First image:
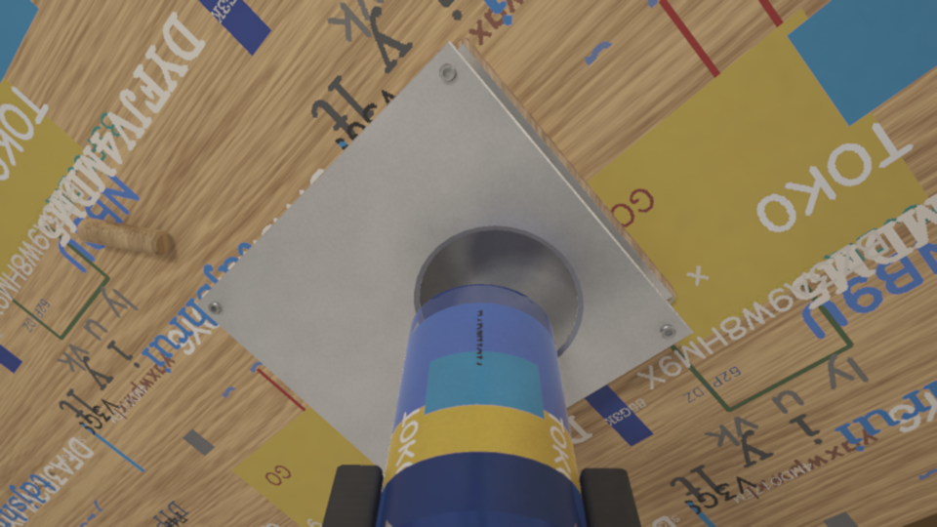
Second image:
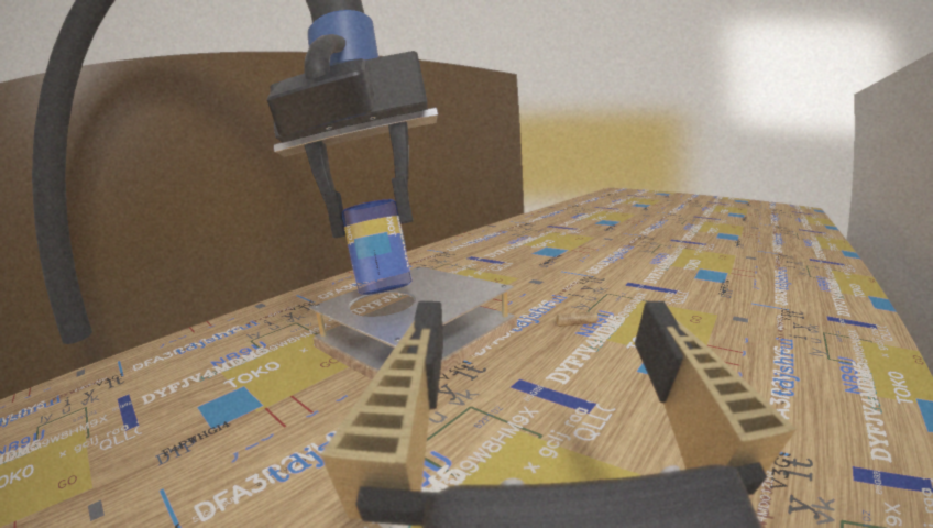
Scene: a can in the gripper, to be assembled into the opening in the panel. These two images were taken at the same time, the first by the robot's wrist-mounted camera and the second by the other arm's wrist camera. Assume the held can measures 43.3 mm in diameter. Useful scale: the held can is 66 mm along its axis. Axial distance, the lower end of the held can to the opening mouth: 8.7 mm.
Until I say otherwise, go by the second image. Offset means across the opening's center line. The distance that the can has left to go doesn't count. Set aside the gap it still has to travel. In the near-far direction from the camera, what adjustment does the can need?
Move it nearer the camera.
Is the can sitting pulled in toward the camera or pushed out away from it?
Pushed out away from the camera, 5.3 mm.
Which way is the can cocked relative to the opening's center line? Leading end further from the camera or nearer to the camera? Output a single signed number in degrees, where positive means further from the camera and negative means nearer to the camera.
-14
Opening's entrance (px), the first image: [496, 306]
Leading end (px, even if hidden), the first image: [480, 335]
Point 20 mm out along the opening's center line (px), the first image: [490, 339]
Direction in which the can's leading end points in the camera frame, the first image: [0.02, -0.59, 0.81]
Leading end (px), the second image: [385, 288]
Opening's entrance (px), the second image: [381, 302]
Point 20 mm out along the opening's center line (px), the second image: [378, 278]
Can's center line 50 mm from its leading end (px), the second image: [372, 225]
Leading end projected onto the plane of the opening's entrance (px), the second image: [387, 299]
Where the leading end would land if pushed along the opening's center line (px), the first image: [483, 321]
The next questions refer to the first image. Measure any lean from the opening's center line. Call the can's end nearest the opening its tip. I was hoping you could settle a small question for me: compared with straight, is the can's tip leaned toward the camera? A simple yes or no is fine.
Yes
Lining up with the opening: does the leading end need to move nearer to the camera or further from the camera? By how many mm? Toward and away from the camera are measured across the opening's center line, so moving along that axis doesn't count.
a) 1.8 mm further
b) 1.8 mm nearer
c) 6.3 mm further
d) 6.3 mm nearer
d
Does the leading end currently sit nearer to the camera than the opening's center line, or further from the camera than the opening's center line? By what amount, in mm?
Further, 6.3 mm
